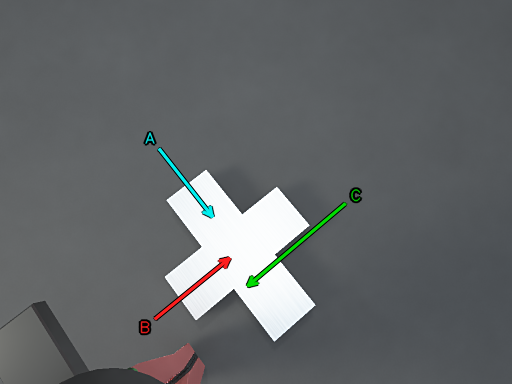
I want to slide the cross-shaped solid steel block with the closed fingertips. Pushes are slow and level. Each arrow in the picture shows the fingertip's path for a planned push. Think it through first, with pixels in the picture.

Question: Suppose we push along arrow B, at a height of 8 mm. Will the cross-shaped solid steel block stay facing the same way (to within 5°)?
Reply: Center of mass: (238, 250)
Path: (155, 318) to (228, 258)
The line of the push goes through the center of mass.
That leaves almost no lever to turn it.
Answer: Yes
